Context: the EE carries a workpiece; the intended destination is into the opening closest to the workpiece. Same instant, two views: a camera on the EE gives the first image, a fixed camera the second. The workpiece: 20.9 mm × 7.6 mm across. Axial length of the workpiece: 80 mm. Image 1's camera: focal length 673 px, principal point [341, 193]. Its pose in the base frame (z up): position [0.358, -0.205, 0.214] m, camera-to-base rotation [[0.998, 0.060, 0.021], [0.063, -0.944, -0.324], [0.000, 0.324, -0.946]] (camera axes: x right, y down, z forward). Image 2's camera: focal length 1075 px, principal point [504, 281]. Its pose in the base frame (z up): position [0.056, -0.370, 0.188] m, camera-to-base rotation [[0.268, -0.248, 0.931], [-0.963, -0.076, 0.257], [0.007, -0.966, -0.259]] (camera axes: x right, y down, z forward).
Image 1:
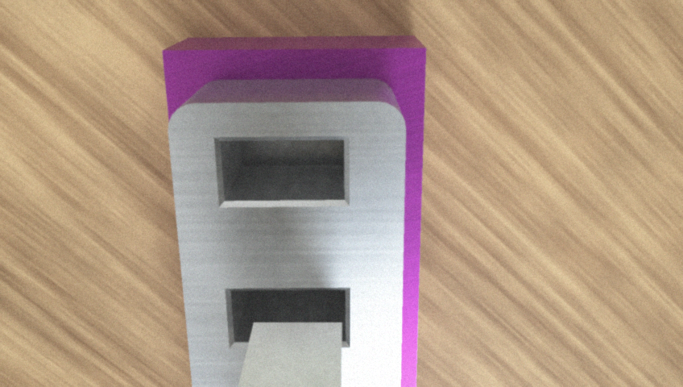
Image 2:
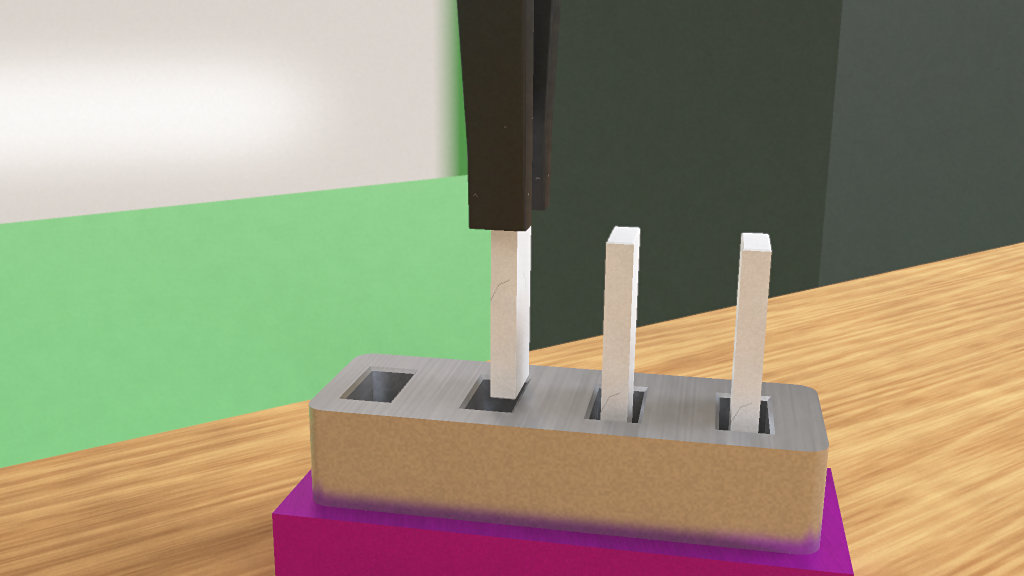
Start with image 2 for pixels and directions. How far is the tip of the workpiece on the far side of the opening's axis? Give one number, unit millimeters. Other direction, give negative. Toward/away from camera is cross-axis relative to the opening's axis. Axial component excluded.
1.5

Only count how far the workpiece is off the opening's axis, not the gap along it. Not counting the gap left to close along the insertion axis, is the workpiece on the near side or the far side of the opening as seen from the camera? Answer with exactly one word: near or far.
far

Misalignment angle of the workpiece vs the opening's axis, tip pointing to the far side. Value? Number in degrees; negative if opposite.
0.0

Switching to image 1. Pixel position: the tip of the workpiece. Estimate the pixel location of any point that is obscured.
[298, 335]

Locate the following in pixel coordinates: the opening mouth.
[288, 318]

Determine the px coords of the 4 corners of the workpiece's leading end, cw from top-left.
[256, 323], [339, 323], [339, 347], [257, 347]

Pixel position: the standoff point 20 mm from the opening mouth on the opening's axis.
[281, 365]

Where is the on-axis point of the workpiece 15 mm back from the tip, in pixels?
[294, 371]

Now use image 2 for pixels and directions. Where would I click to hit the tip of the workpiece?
[510, 386]

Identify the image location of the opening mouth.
[496, 392]

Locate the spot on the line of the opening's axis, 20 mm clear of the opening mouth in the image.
[496, 329]

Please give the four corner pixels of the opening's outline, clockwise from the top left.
[483, 375], [527, 379], [510, 411], [463, 407]

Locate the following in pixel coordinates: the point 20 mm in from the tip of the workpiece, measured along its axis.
[510, 323]

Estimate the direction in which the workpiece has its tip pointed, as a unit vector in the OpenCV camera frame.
[-0.01, 0.97, 0.26]

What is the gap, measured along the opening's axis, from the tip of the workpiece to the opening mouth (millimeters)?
1.4 mm

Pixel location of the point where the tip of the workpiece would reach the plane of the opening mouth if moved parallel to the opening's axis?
[510, 391]

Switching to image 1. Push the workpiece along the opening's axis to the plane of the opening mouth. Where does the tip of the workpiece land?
[298, 332]

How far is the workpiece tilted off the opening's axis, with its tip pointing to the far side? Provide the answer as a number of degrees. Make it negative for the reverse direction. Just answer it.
0.0
